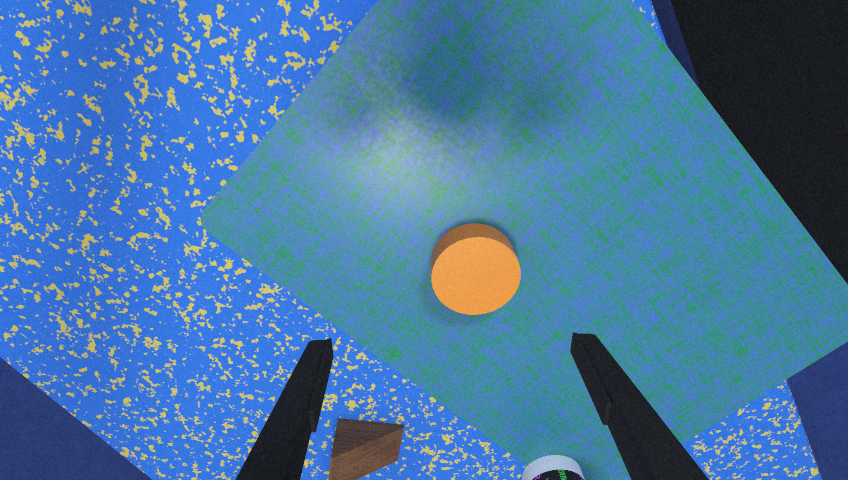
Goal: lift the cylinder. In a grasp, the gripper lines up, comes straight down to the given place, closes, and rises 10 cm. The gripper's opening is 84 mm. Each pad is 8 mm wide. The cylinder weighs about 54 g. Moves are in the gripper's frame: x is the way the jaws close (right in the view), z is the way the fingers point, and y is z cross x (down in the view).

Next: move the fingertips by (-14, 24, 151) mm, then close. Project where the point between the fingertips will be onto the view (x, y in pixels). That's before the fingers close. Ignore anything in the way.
(414, 230)

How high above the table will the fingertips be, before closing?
12 mm

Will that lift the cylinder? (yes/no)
no
